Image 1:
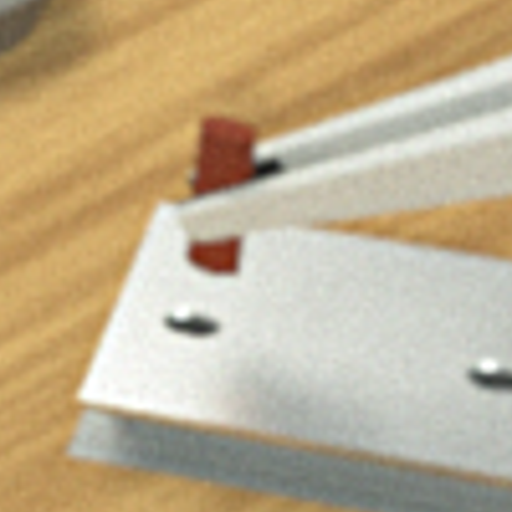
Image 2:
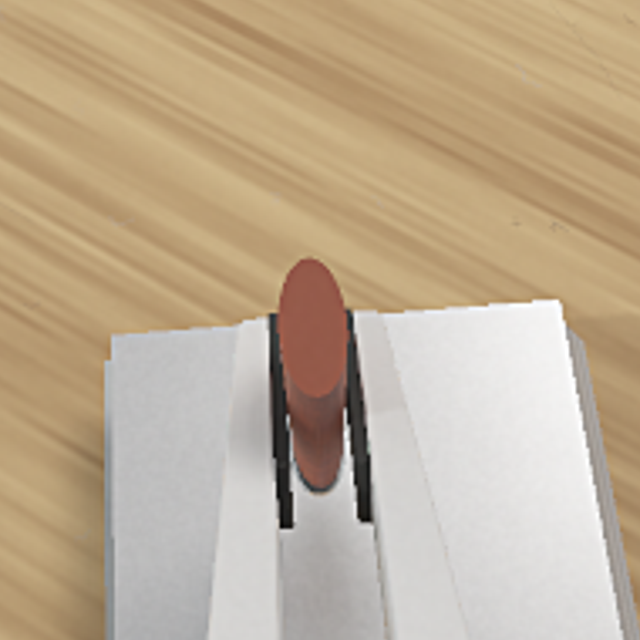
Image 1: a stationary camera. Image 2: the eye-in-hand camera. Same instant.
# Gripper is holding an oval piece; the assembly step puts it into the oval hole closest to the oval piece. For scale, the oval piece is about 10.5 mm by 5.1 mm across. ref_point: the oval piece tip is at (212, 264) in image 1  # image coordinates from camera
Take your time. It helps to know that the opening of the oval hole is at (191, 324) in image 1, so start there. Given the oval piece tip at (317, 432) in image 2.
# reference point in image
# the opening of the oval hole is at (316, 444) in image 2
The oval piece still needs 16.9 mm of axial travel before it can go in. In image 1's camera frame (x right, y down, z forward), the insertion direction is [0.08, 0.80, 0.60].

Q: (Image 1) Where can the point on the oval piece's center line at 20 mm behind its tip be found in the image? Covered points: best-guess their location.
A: (221, 190)
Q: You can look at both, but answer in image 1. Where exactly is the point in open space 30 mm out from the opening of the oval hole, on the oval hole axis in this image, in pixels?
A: (181, 209)
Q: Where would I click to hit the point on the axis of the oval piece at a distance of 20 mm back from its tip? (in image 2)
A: (315, 381)
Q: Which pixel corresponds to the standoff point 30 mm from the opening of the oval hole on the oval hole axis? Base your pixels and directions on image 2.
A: (309, 328)
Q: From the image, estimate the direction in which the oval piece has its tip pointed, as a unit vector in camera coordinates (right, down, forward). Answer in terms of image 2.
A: [0.05, 0.38, 0.93]
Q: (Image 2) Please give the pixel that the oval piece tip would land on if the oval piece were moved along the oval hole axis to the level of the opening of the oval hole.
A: (320, 489)
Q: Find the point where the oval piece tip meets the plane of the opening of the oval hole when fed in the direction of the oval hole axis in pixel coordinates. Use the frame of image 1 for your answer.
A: (217, 328)
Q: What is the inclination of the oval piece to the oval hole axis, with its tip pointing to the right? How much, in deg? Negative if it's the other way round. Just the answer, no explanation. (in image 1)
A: -8
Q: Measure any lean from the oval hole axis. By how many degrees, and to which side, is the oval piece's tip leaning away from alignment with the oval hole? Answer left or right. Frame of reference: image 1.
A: 8 degrees, left
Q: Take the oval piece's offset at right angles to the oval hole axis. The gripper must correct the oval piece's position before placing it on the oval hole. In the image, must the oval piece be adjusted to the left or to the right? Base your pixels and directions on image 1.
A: To the left
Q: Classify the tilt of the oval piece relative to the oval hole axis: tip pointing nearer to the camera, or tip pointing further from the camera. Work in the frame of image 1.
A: Further
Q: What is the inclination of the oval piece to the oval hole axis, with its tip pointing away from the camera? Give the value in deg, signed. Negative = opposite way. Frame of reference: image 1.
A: +3
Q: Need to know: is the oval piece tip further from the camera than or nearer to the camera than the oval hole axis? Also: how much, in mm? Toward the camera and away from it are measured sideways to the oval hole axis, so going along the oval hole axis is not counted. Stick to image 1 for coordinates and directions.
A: 1.6 mm nearer
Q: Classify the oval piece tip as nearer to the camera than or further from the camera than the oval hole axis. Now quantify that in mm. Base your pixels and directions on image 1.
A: 1.6 mm nearer
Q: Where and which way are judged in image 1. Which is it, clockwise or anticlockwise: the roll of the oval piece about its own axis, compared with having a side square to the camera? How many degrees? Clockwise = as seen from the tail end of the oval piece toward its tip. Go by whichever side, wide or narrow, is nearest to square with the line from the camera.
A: Unclear from this view: probably between 33° clockwise and 4° clockwise. A closer look or another angle would help.
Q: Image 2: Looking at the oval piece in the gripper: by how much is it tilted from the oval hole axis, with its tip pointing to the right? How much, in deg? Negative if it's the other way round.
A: 0
